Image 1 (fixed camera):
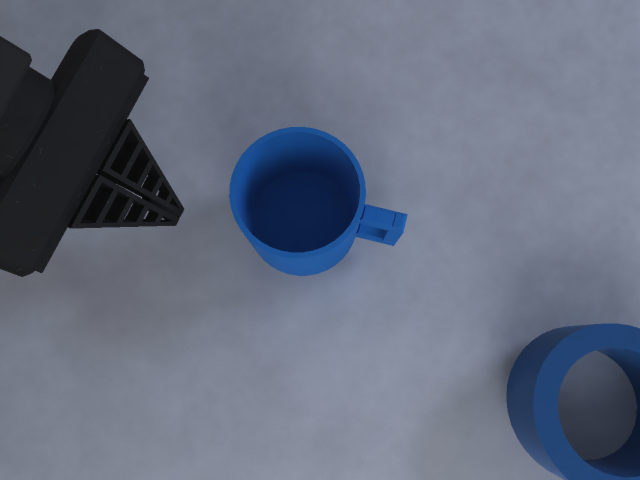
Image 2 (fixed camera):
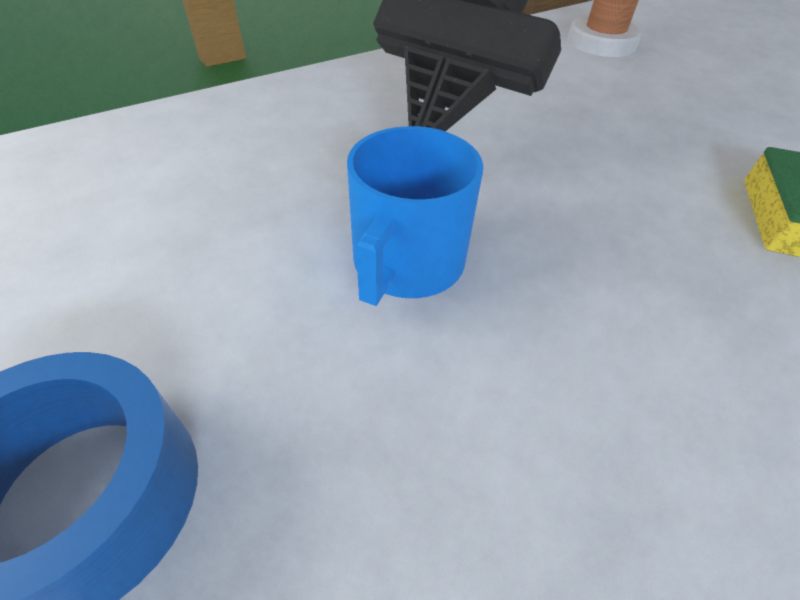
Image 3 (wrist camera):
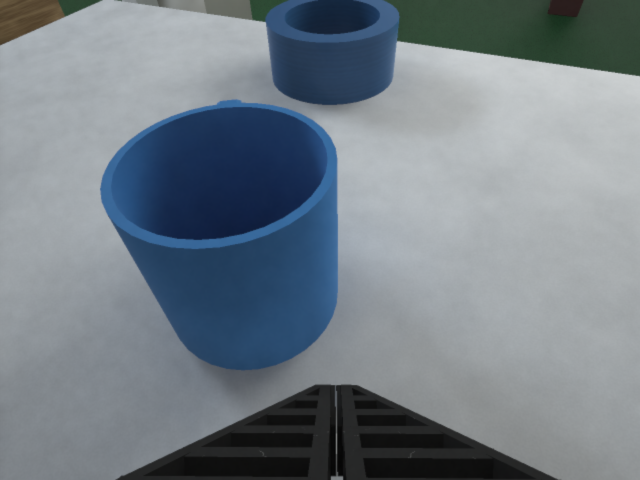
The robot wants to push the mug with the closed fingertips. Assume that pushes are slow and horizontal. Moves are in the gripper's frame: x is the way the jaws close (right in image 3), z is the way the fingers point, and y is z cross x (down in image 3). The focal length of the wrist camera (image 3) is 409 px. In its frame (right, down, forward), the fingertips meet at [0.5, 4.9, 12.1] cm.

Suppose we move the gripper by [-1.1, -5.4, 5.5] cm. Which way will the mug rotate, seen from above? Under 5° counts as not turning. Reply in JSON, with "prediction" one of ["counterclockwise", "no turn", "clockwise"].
{"prediction": "counterclockwise"}

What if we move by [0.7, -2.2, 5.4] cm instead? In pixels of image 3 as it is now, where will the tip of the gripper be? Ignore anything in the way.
[350, 296]

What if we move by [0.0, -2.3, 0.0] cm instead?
[335, 330]

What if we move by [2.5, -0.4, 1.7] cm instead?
[408, 370]

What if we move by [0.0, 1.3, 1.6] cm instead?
[336, 421]

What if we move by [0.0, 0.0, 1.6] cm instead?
[335, 384]

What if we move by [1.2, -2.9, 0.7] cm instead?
[374, 302]

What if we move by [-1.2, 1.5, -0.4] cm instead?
[296, 460]

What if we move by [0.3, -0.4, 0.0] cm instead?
[345, 393]
